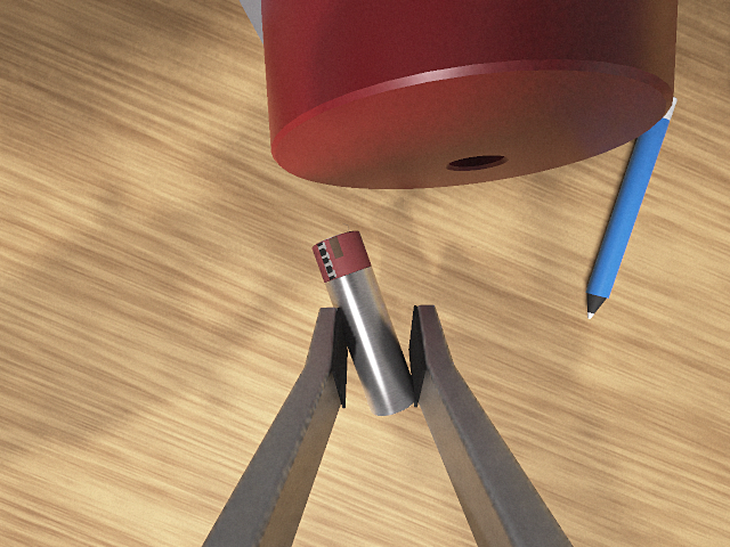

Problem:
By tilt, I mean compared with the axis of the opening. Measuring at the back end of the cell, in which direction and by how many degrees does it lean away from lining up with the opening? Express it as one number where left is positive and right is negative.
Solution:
-18°
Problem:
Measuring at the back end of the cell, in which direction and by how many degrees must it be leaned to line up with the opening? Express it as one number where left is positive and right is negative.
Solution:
+18°
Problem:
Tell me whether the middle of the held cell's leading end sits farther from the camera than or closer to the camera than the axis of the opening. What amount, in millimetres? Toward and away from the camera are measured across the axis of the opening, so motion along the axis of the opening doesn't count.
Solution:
closer, 10.8 mm
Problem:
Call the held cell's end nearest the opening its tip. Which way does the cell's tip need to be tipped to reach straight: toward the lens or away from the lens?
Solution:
Toward the lens, by 2°.
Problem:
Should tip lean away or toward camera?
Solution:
toward
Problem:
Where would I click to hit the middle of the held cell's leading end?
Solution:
(335, 238)
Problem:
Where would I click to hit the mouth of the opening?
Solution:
(475, 163)
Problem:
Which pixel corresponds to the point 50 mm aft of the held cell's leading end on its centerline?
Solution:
(394, 402)
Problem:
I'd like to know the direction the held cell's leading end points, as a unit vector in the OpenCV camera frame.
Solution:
[-0.34, -0.94, -0.02]
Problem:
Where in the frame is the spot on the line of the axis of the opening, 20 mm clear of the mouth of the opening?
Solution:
(476, 232)
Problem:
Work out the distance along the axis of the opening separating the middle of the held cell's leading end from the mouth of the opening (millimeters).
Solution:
20.2 mm
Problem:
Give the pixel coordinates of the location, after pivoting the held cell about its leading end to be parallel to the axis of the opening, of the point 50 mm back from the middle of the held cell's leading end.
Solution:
(344, 406)
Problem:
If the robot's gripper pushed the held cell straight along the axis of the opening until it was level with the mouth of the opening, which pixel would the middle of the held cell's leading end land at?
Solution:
(331, 165)
